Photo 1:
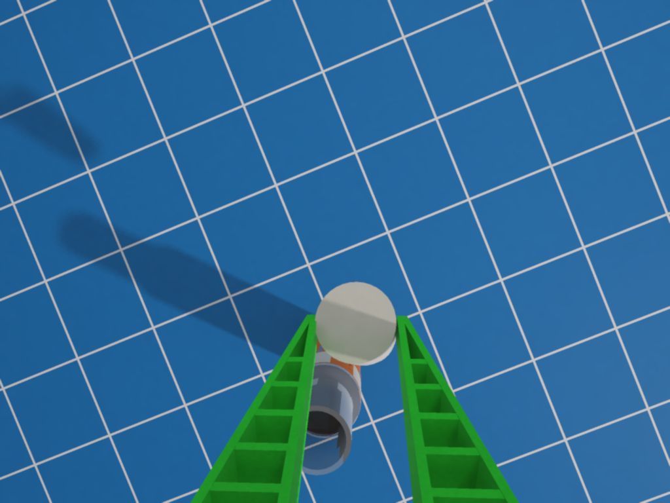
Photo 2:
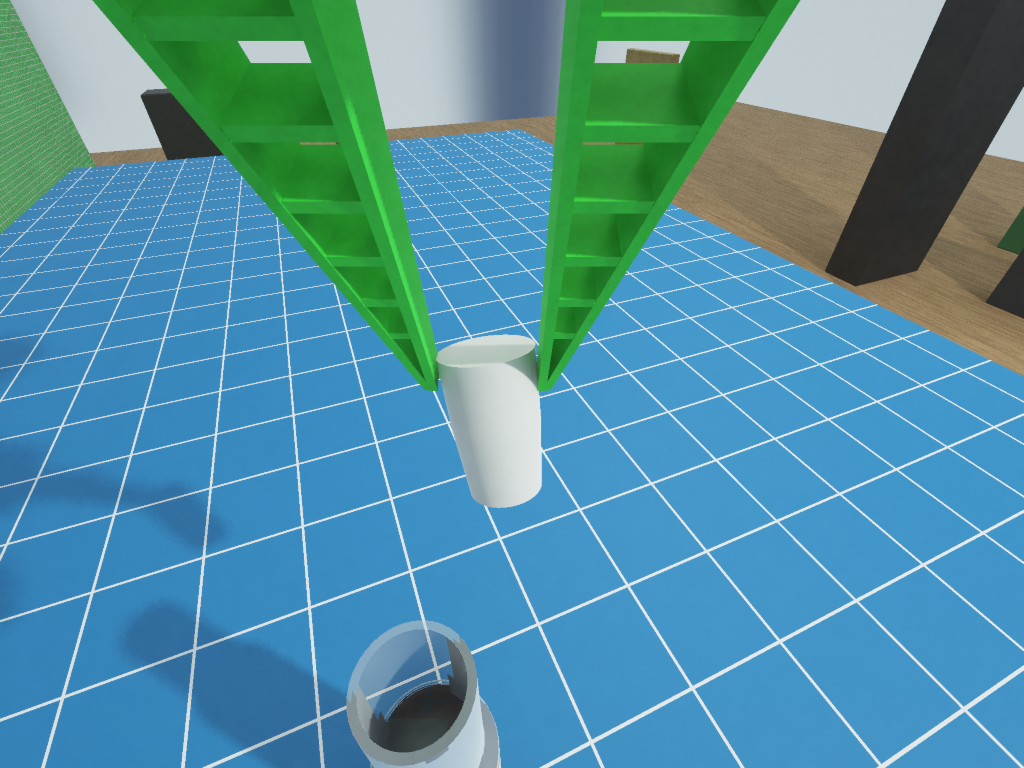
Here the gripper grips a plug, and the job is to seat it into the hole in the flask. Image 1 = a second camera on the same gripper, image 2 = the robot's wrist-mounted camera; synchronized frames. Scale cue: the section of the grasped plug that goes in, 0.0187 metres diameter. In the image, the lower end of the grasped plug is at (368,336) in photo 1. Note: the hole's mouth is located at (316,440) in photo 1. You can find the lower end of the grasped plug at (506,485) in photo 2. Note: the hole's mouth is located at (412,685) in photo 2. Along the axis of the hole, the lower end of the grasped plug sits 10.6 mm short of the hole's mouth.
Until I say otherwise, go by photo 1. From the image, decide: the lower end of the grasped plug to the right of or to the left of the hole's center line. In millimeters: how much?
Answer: Right, 12.8 mm

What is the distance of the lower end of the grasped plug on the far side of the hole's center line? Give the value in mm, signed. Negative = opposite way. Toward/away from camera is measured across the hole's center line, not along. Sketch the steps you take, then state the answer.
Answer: Photo 1: tip at (368,336), hole at (316,440)
Photo 2: tip at (506,485), hole at (412,685)
Let g be the gap along the axis, d the offset away from photo 1's camera, and s the offset to the right in photo 1
s ≈ 12.8 mm
In photo 1 it looks -31.6 mm out along the axis: 0.37 g + 0.92 d - 0.09 s = -31.6
In photo 2 it looks 25.8 mm out along the axis: 0.36 g - 0.77 d - 0.53 s = 25.8
Solving: g = 10.6 mm, d = -37.4 mm
Answer: -37.4

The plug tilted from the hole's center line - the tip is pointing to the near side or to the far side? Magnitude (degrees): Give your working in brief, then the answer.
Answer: Tip at (368,336)
30 mm back along its center line: (356,323)
If it were straight, that would be at (371,360)
The difference has a component of 34.5 px to the near side
At about 4.07 px/mm, that's 34.5 / 4.07 = 8.5 mm
Its back end leans asin(8.5 / 30) = 16° that way, so its tip points to the far side
Answer: Far side, 16°
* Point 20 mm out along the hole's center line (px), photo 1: (310,467)
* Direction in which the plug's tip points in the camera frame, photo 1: [0.16, 0.26, 0.95]
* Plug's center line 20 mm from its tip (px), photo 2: (493,404)
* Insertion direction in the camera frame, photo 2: [0.00, 0.78, 0.63]
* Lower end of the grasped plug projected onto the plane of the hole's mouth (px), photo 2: (506,514)
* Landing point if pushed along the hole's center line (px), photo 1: (367,330)
